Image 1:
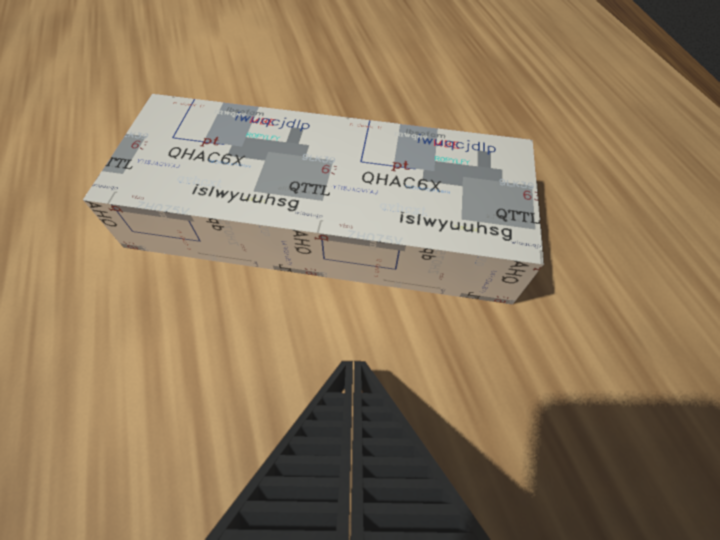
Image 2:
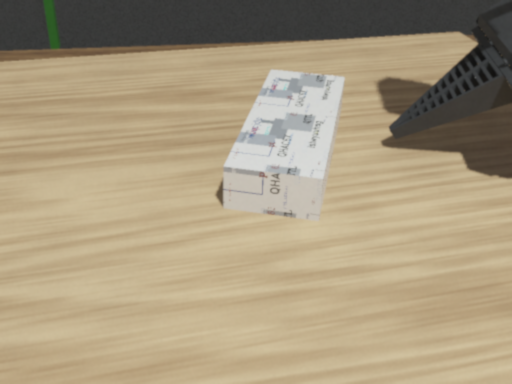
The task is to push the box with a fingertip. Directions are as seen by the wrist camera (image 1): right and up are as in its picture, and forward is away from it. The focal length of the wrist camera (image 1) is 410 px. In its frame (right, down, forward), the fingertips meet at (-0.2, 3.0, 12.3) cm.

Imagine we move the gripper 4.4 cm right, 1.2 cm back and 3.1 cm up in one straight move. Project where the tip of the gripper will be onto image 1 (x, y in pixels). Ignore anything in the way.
(514, 268)

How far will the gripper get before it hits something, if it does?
All the way
